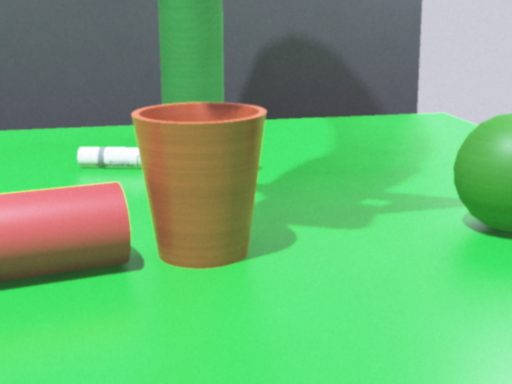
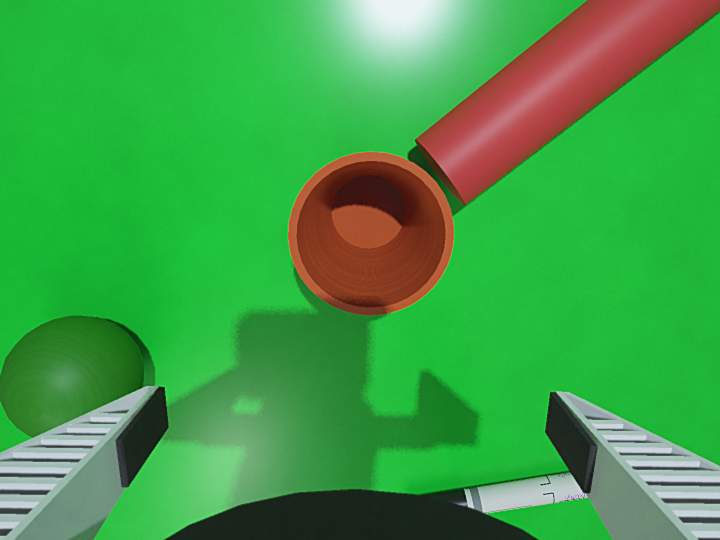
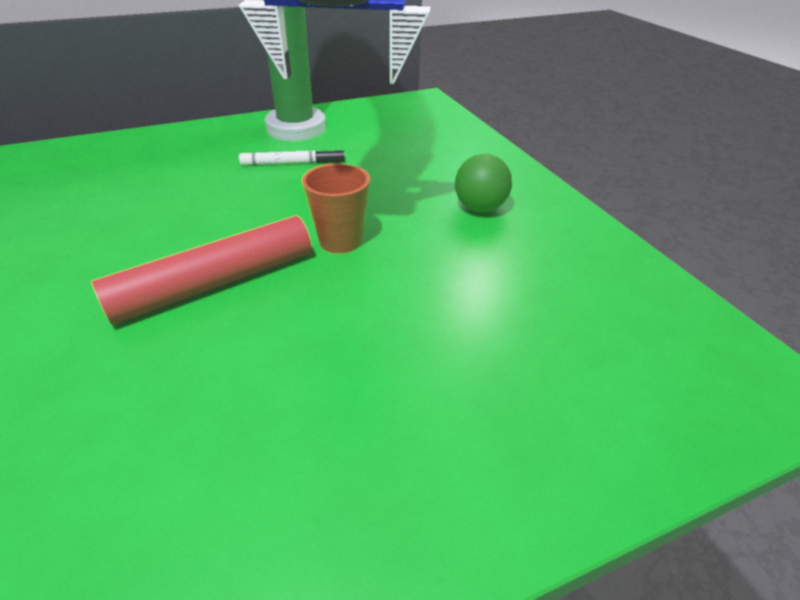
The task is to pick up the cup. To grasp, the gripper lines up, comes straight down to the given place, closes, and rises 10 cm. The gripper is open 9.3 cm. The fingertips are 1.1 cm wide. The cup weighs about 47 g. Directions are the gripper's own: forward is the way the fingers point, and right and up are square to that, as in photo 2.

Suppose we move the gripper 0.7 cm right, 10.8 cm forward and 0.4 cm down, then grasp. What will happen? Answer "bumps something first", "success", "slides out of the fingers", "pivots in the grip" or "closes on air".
slides out of the fingers

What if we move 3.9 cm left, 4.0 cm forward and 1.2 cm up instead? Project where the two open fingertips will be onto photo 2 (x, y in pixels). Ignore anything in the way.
[89, 304] and [381, 308]

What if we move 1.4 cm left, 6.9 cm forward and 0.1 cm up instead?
[199, 307] and [442, 310]

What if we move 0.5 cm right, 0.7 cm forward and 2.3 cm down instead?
[203, 468] and [547, 473]
